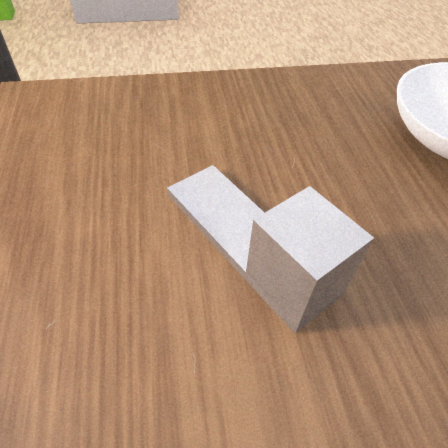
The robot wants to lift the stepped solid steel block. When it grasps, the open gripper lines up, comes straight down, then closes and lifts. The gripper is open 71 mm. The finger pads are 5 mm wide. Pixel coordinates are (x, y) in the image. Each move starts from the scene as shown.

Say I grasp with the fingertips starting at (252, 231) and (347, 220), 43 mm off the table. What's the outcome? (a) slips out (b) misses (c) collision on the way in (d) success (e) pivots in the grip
a

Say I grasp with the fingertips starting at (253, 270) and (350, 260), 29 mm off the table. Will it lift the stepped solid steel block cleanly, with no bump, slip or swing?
No
